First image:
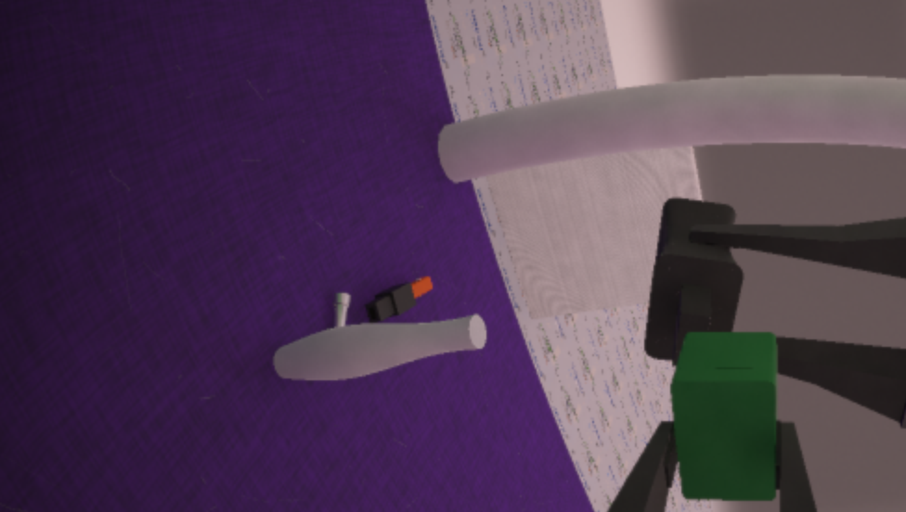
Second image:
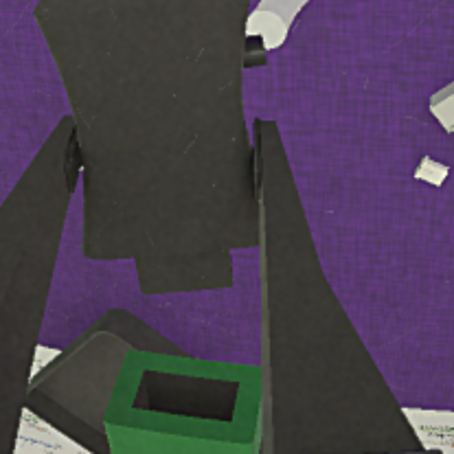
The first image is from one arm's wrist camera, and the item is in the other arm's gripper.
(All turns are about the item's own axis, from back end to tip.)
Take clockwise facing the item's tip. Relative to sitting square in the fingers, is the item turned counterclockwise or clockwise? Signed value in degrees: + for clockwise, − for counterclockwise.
3
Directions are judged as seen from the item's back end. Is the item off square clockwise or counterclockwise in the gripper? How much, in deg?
counterclockwise, 3°
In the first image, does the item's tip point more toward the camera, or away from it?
toward
